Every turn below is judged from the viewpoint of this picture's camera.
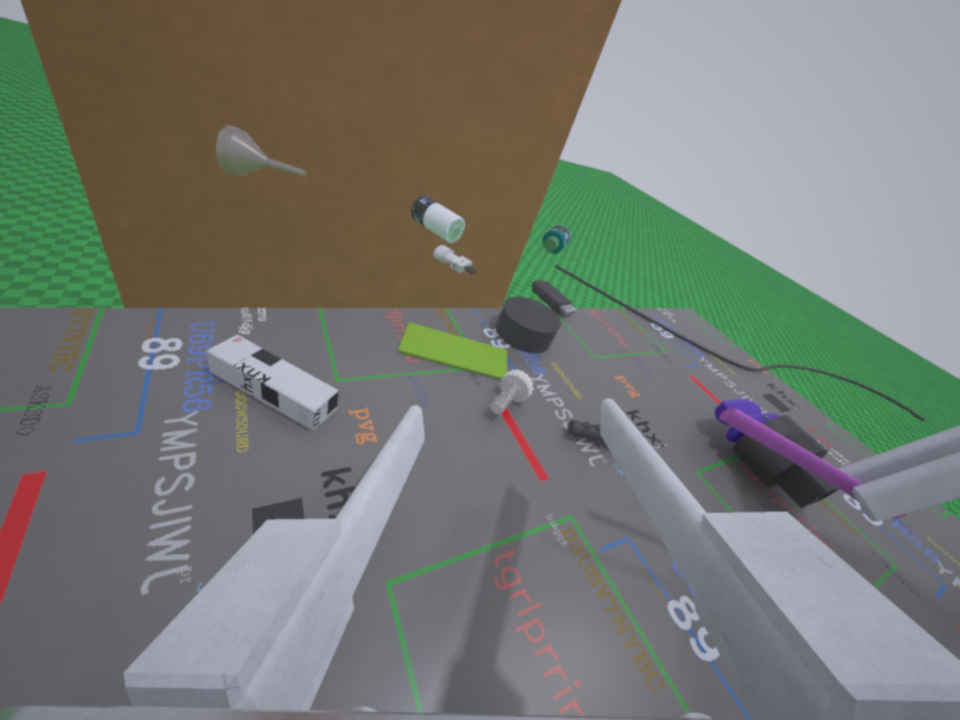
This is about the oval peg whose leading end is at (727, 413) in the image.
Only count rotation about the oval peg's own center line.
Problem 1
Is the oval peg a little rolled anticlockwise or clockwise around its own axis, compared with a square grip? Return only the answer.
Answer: Clockwise
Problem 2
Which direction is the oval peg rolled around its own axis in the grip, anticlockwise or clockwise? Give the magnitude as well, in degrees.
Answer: 20° clockwise
